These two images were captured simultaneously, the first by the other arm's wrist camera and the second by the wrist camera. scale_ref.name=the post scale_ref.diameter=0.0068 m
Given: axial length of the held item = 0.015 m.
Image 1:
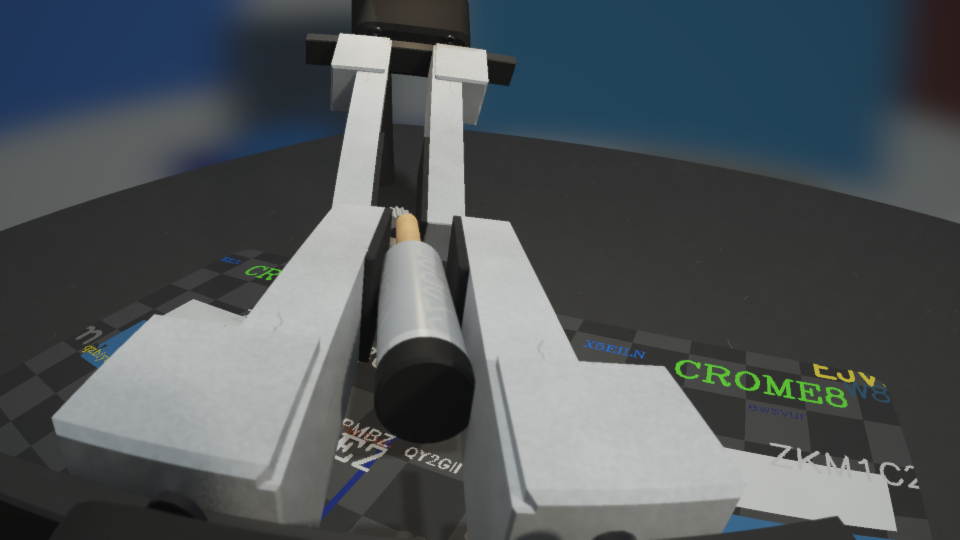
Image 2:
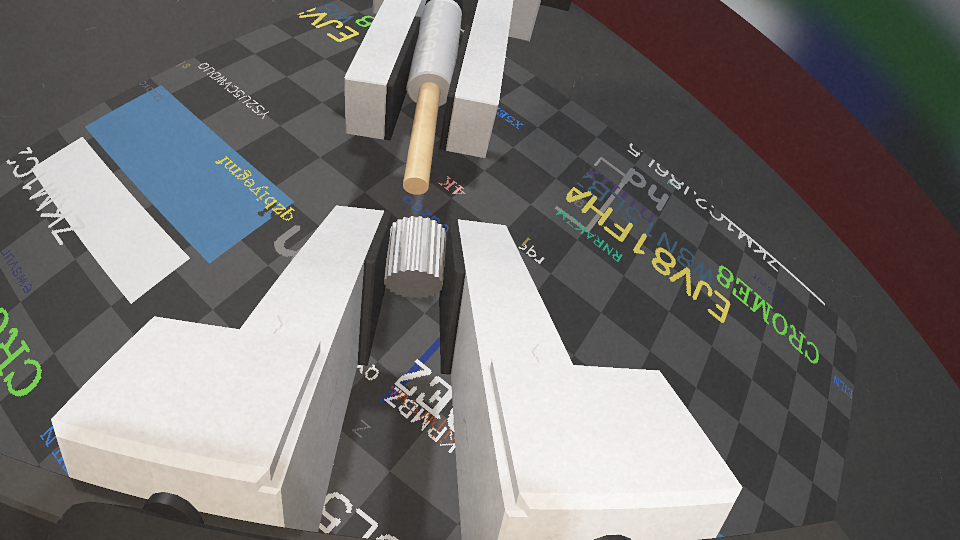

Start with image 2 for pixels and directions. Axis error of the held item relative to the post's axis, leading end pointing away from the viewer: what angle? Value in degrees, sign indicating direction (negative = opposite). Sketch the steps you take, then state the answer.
Leading end at (417, 232)
10 mm back along its center line: (415, 265)
If it were straight, that would be at (413, 264)
The difference has a component of 1.0 px away from the viewer
At about 2.15 px/mm, that's 1.0 / 2.15 = 0.5 mm
Its tail end leans asin(0.5 / 10) = 3° that way, so its leading end points toward the viewer
Answer: -3
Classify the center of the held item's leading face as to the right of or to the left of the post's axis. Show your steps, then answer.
Leading end at (417, 232), post at (415, 186)
Gap along the axis ≈ 9.5 mm
Pushed straight on, it lands at (421, 204)
Its miss has a component of 7.7 px to the right
Scale that way ≈ 3.75 px/mm
Offset = 7.7 / 3.75 = 2.1 mm
Answer: Right
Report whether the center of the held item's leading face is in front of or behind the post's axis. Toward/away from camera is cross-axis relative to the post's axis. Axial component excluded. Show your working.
Image 2: leading end at (417, 232), post at (415, 186)
Image 1: leading end at (397, 237), post at (406, 224)
Let g be the gap along the axis, d the offset away from image 2's camera, and s the offset to the right in image 2
s ≈ 2.1 mm
In image 2 it looks 11.9 mm out along the axis: 0.75 g + 0.66 d - 0.01 s = 11.9
In image 1 it looks -4.0 mm out along the axis: 0.27 g - 0.95 d + 0.18 s = -4.0
Solving: g = 9.5 mm, d = 7.3 mm
Answer: Behind
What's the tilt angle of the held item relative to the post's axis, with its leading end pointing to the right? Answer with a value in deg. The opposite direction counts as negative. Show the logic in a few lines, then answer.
Leading end at (417, 232)
10 mm back along its center line: (415, 265)
If it were straight, that would be at (413, 264)
The difference has a component of 1.4 px to the right
At about 3.97 px/mm, that's 1.4 / 3.97 = 0.4 mm
Its tail end leans asin(0.4 / 10) = 2° that way, so its leading end points to the left
Answer: -2
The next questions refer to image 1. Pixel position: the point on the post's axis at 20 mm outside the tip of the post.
(405, 208)
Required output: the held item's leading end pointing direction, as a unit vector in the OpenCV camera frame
[0.20, 0.30, -0.93]
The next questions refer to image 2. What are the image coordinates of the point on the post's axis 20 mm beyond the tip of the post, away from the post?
(407, 248)
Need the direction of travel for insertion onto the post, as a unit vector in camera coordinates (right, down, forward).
[0.03, -0.84, 0.54]
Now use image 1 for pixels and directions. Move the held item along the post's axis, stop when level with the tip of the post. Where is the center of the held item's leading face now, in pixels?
(397, 246)
